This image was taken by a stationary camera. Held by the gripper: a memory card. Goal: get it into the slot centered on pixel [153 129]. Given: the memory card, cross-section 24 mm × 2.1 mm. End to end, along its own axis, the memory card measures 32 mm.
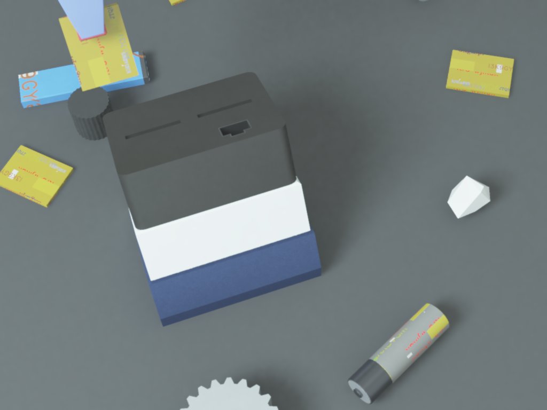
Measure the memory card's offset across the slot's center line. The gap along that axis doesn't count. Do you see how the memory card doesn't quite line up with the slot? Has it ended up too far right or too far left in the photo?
It's ended up too far left.
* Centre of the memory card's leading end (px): (110, 82)
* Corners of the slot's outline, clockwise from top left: (124, 136), (180, 119), (181, 122), (125, 139)
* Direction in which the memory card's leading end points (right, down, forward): [0.18, 0.82, 0.55]
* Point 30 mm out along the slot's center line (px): (135, 68)
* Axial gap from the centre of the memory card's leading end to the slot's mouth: 26.3 mm
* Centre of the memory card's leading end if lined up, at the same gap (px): (137, 75)
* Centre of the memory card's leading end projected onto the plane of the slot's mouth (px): (127, 136)
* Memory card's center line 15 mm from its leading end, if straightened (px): (100, 50)
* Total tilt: 2 degrees
